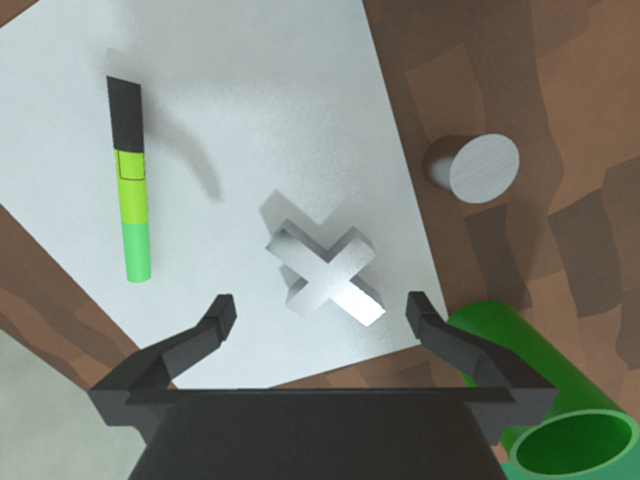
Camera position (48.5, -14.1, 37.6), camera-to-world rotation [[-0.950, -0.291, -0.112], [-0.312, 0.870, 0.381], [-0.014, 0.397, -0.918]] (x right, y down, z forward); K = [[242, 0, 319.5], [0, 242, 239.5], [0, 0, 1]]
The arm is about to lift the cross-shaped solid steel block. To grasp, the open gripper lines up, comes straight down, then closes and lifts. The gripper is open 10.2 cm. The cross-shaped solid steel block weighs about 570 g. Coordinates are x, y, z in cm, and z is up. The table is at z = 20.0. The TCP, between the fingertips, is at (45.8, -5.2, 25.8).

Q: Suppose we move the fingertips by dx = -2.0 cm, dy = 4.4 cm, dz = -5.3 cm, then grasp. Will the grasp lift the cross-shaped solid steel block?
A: No.
